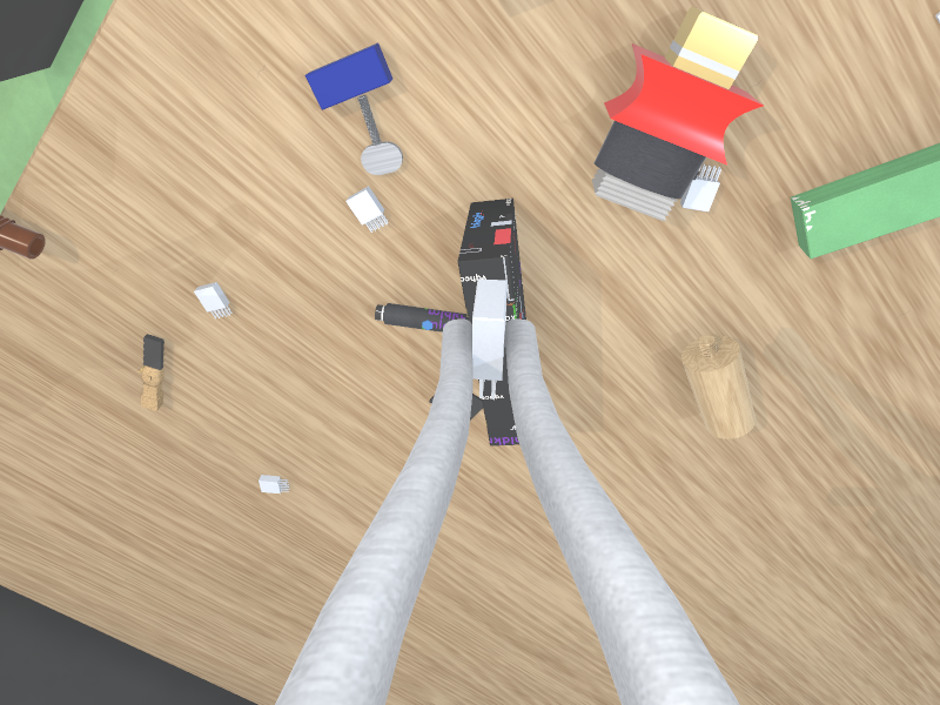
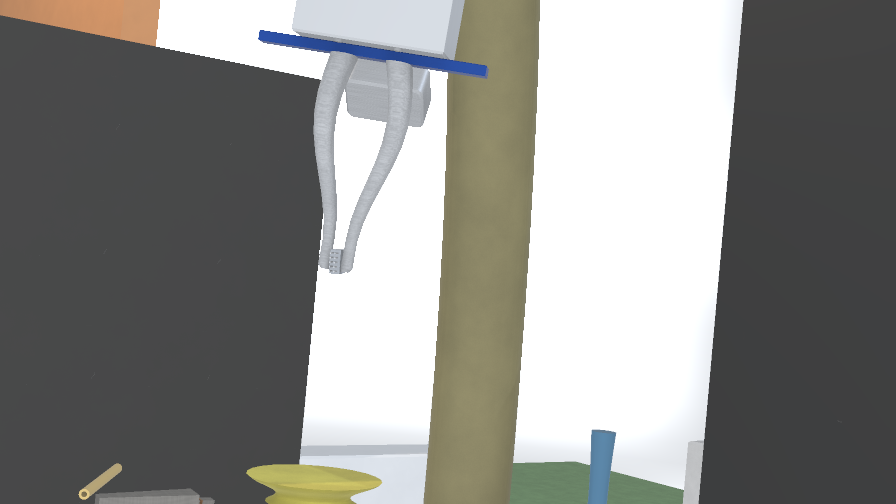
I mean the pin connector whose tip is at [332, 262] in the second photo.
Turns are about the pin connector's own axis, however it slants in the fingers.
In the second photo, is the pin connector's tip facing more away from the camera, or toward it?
Toward
